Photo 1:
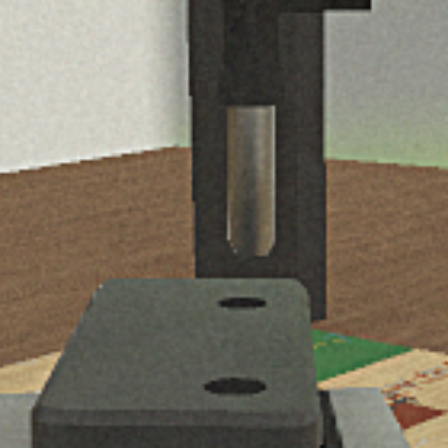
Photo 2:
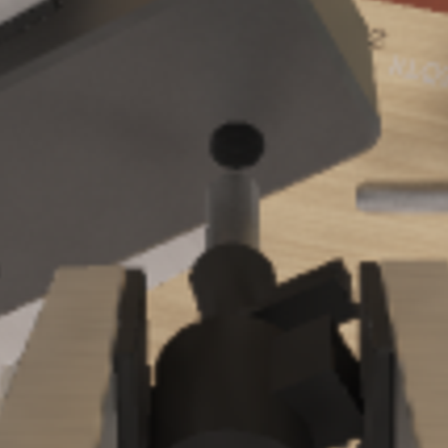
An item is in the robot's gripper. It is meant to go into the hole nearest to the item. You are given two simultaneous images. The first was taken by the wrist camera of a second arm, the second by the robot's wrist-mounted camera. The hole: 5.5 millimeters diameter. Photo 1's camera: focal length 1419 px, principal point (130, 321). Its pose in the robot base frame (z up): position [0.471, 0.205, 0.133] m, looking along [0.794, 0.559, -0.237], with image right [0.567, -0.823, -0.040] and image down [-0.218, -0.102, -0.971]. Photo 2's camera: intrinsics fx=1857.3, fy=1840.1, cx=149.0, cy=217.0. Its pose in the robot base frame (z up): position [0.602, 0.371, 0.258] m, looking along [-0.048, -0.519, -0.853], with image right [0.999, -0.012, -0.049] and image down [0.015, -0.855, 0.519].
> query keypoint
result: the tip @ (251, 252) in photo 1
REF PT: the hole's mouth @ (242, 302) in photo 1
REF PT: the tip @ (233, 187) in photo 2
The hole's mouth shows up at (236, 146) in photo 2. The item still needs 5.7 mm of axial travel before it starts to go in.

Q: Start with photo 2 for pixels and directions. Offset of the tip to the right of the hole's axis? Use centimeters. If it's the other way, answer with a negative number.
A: -0.02

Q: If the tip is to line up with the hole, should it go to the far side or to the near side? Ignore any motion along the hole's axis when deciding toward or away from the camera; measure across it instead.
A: near side

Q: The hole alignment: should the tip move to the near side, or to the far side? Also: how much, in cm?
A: near side, 0.13 cm

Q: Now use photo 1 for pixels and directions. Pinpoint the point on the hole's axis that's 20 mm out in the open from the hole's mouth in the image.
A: (241, 117)

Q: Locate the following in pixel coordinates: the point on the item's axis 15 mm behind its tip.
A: (251, 111)

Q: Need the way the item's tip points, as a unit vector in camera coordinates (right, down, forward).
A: [0.02, 0.97, 0.24]

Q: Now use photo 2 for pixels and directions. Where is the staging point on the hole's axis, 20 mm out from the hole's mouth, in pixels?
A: (235, 257)

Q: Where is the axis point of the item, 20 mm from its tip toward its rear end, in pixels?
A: (232, 305)

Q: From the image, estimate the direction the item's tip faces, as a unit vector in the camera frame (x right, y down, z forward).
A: [0.04, -0.54, 0.84]

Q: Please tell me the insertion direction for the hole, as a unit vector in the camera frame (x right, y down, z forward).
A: [0.04, -0.54, 0.84]

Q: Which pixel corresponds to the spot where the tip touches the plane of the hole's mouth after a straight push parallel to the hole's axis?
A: (234, 157)

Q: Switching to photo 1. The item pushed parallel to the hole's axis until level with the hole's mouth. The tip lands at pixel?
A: (251, 304)

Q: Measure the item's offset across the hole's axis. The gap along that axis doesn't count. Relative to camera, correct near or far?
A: Far

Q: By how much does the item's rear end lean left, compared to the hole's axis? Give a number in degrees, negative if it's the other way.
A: 0

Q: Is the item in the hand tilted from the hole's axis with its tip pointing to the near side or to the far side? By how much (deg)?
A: 0°
